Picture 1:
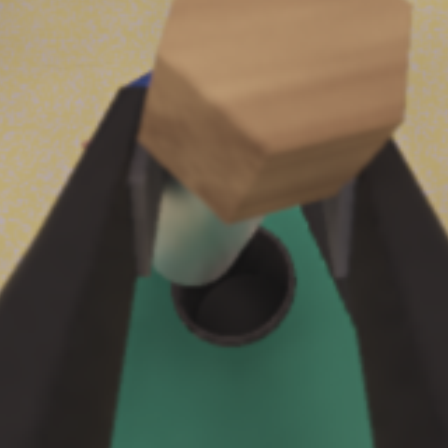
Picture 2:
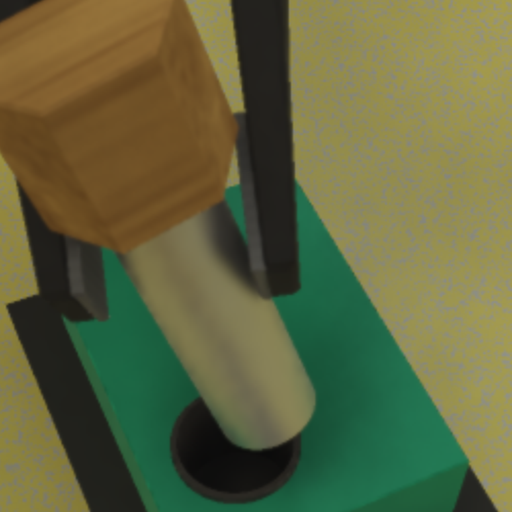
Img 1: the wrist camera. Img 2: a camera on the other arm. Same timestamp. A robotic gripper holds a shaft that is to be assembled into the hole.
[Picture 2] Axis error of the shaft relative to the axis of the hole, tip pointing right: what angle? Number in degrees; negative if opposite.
18
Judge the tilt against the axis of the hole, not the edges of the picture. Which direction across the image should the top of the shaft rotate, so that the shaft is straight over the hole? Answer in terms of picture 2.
Right
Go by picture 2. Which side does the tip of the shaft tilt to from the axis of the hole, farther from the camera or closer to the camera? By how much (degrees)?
Closer, 9°
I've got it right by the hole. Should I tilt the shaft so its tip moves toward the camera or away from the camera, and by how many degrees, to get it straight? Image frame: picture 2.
Tip away from the camera, 9°
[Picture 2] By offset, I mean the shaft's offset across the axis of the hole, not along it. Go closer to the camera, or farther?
Farther.
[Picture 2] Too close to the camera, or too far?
Too close.
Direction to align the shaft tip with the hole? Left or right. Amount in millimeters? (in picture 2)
Left, 6.6 mm
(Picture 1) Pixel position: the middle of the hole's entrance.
(232, 278)
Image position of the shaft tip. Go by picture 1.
(191, 236)
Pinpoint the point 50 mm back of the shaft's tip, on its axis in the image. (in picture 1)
(241, 133)
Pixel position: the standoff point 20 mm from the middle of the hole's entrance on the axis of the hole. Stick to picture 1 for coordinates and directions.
(220, 234)
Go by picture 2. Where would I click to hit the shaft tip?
(267, 408)
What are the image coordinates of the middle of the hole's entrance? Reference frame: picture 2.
(235, 440)
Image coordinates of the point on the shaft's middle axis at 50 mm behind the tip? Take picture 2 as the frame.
(161, 208)
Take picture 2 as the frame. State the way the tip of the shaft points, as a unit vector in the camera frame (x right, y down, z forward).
[0.28, 0.56, 0.78]
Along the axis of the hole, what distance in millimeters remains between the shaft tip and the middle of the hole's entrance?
15.3 mm
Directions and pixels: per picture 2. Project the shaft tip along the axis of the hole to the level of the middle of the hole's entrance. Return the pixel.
(268, 447)
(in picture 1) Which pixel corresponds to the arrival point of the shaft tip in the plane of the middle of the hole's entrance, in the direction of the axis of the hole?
(202, 269)
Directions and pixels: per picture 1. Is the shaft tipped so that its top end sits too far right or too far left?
right
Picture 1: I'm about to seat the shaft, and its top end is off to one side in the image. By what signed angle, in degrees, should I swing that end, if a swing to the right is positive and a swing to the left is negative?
-14°
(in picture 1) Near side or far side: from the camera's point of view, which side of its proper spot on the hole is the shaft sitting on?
Far side
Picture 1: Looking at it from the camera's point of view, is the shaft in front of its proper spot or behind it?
behind
